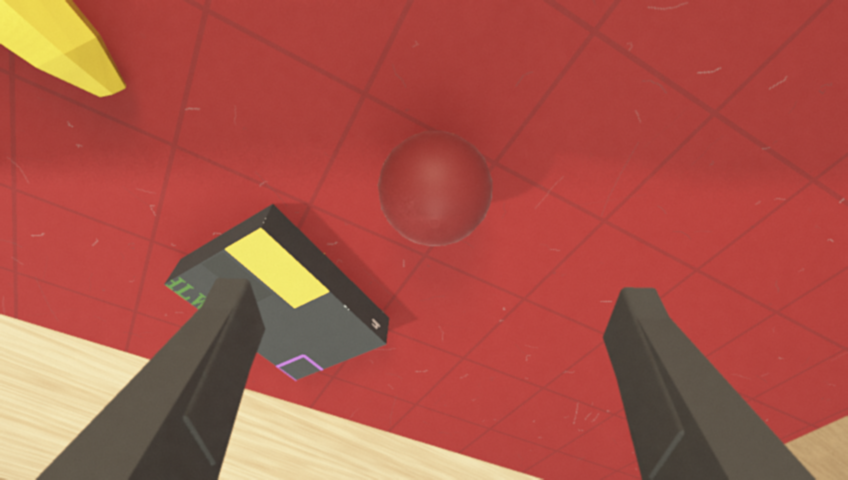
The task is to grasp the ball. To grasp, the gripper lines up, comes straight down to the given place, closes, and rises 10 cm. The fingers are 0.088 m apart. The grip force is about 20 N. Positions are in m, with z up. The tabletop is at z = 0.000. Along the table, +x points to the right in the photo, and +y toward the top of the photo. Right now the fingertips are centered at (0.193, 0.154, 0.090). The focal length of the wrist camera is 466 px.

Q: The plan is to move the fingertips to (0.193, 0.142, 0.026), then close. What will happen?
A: It's held firmly, and lifts cleanly.

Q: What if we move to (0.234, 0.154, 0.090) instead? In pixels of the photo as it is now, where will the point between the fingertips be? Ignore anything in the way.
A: (598, 313)

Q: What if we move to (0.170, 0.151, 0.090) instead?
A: (342, 314)
